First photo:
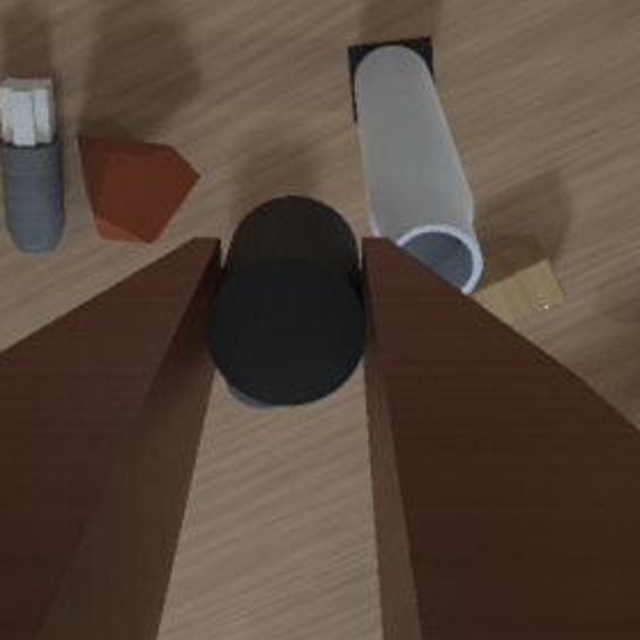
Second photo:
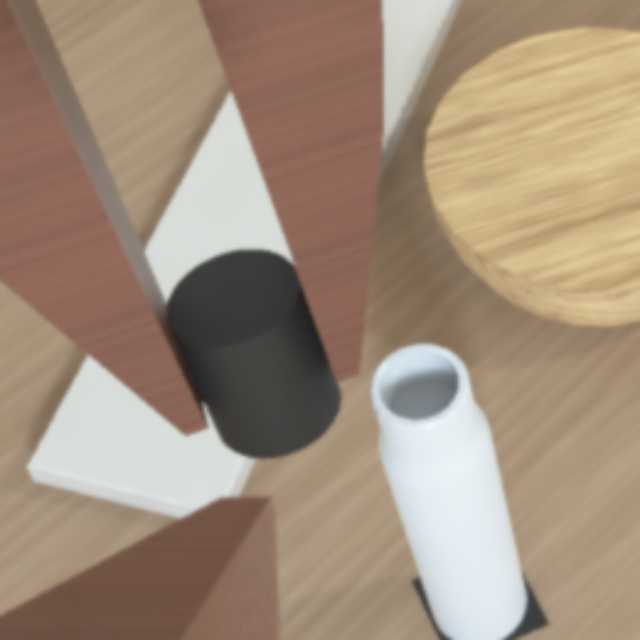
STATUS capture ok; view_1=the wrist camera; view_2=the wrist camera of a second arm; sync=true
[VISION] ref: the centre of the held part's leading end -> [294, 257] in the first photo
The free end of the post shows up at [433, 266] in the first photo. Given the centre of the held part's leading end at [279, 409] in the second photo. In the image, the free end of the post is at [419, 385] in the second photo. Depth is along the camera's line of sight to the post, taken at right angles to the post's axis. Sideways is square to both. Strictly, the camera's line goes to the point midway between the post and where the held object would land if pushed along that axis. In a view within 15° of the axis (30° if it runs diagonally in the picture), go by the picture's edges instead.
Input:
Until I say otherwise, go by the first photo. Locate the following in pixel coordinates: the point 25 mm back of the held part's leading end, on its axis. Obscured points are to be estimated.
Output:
[287, 323]
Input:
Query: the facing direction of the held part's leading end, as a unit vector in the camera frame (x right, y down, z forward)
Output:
[0.00, -0.19, 0.98]
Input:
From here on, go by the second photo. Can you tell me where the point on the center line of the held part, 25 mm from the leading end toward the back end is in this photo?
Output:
[238, 309]
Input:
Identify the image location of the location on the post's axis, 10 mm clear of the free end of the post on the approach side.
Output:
[410, 354]
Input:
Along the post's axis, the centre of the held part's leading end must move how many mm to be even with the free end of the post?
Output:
2 mm
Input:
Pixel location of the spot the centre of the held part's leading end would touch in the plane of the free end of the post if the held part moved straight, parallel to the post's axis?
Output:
[281, 416]
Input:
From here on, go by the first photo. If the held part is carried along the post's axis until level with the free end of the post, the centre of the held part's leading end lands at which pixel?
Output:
[294, 250]
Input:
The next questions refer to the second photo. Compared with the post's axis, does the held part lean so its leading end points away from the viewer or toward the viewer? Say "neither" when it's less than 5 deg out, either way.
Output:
toward
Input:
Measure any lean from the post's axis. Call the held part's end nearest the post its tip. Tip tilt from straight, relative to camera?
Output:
11° toward the camera.
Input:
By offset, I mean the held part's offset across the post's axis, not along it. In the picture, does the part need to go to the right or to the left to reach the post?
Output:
It needs to go to the right.
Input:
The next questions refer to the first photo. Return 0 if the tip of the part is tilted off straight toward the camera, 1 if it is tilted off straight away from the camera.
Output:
1
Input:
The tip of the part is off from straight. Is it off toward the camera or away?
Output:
away
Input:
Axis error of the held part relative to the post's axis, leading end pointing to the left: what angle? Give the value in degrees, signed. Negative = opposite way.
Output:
1
